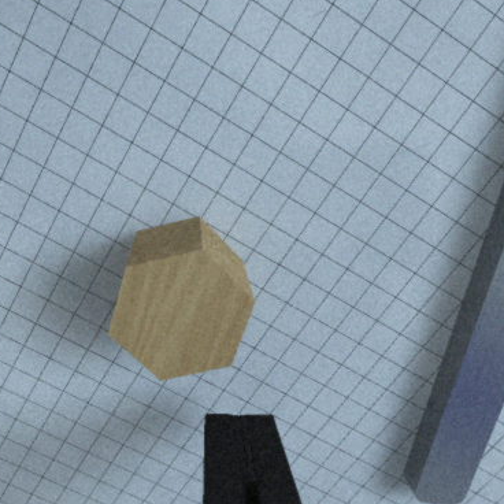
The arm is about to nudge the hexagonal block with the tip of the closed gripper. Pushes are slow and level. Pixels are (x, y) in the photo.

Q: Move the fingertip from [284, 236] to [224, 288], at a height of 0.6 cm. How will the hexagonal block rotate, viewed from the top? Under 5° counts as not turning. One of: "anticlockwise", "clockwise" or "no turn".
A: clockwise
